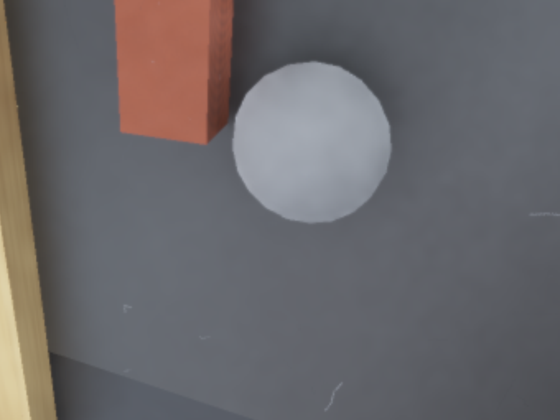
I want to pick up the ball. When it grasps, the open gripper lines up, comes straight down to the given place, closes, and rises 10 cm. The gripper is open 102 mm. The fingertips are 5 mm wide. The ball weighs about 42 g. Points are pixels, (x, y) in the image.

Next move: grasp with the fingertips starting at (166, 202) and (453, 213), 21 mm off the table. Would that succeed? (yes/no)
no
